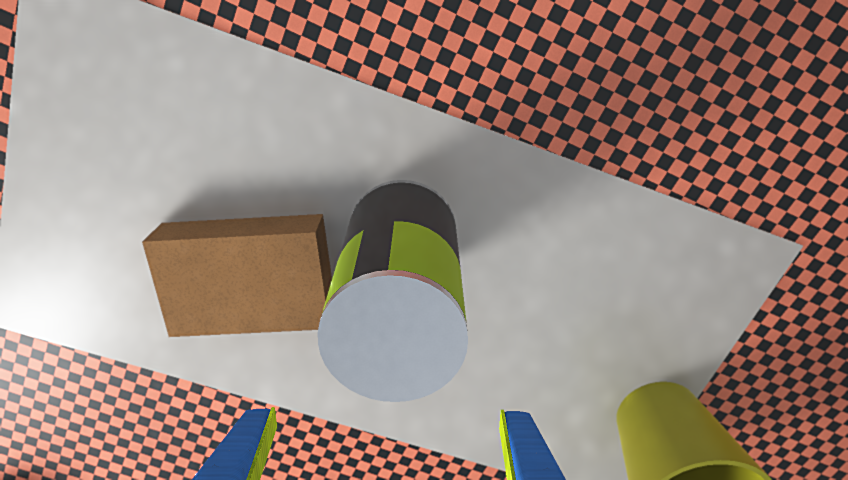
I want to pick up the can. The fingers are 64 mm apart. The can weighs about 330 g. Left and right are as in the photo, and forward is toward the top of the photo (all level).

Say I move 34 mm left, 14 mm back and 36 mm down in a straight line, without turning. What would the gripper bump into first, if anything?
Nothing
